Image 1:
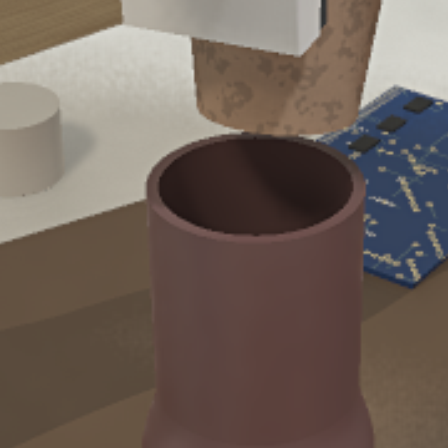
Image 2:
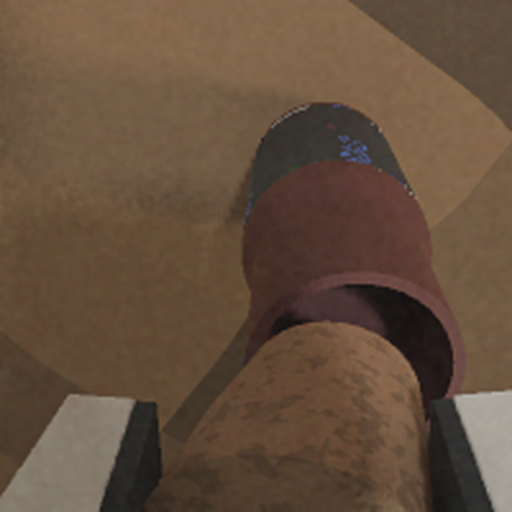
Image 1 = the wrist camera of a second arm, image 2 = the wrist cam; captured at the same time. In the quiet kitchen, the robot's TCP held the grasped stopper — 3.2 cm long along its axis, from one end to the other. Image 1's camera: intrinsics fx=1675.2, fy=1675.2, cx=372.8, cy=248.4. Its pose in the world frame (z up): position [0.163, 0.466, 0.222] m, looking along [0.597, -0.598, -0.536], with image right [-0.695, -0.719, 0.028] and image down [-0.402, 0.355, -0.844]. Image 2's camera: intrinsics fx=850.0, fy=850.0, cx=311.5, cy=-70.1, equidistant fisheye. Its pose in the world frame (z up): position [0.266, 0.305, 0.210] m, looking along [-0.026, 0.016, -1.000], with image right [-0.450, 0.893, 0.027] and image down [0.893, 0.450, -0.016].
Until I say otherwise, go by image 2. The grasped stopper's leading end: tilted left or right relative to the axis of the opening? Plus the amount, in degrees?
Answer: right, 11°
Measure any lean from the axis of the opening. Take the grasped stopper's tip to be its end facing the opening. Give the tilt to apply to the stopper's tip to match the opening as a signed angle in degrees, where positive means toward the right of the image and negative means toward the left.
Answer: -11°
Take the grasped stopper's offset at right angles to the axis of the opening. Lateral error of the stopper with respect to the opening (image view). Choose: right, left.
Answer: Left
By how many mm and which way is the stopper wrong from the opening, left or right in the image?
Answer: 3.4 mm left
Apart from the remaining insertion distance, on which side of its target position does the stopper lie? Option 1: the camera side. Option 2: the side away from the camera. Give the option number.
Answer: 1
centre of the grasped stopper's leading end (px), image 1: (277, 109)
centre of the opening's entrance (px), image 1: (256, 184)
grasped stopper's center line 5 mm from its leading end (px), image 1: (279, 74)
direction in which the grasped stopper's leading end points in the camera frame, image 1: [-0.08, 0.92, 0.38]
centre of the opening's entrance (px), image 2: (355, 371)
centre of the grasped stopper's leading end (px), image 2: (331, 397)
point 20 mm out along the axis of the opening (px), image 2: (368, 452)
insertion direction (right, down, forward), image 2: [-0.03, 0.02, 1.00]
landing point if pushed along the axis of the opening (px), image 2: (328, 361)
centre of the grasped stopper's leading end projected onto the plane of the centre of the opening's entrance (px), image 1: (277, 174)
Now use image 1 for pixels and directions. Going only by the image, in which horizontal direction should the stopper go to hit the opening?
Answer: Leftward
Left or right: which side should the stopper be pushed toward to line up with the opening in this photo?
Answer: left
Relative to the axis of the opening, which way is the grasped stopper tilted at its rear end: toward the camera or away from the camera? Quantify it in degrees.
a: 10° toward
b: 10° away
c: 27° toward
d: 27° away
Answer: b
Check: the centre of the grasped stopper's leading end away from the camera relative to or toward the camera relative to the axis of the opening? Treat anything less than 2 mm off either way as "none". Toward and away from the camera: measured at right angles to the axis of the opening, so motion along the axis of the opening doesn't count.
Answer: away
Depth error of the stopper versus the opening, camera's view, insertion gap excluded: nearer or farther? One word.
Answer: farther
